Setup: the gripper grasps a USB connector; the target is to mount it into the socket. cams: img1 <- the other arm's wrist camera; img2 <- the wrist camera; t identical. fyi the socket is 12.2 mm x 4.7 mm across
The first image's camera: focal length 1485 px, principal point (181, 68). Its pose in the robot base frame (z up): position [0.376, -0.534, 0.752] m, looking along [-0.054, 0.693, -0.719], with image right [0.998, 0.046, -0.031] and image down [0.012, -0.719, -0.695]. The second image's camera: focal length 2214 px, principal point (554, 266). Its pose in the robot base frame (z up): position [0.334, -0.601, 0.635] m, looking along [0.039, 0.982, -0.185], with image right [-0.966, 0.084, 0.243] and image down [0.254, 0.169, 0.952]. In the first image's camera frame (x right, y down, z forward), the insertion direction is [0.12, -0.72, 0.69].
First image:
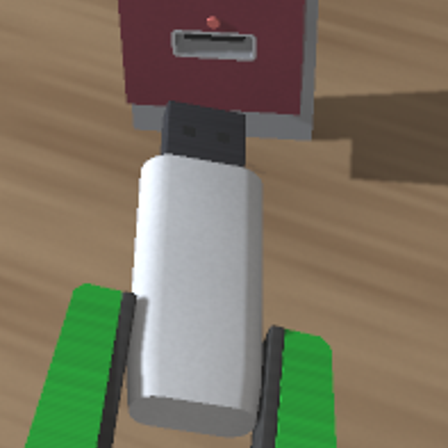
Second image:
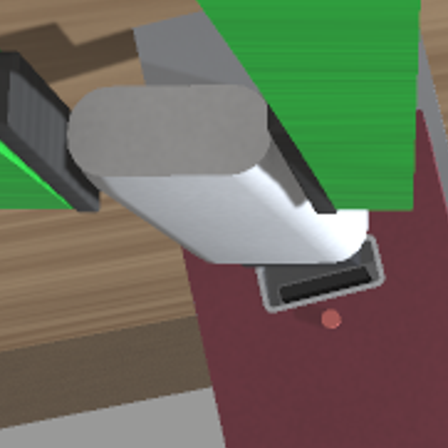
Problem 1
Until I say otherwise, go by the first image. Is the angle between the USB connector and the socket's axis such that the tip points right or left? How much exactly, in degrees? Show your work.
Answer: Tip at (204, 115)
50 mm back along its center line: (192, 405)
If it were straight, that would be at (163, 404)
The difference has a component of 29.4 px right
At about 7.81 px/mm, that's 29.4 / 7.81 = 3.8 mm
Its tail end leans asin(3.8 / 50) = 4° that way, so its tip points left
Answer: 4° left

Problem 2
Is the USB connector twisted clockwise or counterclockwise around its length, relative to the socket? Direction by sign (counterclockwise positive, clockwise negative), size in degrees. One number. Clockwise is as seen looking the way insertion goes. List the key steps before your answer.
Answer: Across its tip, its midline runs from (165, 108) to (242, 122)
Matched to the socket, that would run from (164, 115) to (243, 116)
So it's rolled about 15° clockwise
Answer: -15

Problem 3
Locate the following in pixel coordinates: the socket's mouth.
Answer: (213, 45)

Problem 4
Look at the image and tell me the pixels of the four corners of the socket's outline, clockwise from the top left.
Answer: (175, 32), (252, 37), (252, 58), (176, 53)

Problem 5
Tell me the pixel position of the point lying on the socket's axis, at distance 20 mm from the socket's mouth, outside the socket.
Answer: (200, 140)

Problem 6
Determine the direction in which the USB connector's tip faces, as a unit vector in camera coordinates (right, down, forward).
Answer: [0.04, -0.72, 0.70]

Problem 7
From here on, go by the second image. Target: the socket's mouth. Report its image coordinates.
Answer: (320, 273)

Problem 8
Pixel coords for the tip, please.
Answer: (302, 245)

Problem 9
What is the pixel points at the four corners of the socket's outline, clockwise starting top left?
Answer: (260, 266), (370, 238), (380, 280), (270, 308)

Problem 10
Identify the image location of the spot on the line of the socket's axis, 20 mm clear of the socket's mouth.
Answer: (295, 236)

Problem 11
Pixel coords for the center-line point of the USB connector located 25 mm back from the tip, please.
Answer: (246, 197)

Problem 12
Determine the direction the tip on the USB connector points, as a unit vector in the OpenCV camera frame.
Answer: [0.09, 0.16, 0.98]

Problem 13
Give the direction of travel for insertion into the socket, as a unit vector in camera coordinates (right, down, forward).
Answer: [0.02, 0.19, 0.98]

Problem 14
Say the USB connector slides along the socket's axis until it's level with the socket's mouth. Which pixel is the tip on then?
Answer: (320, 272)

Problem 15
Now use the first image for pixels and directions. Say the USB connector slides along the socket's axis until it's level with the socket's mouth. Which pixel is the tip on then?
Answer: (213, 45)
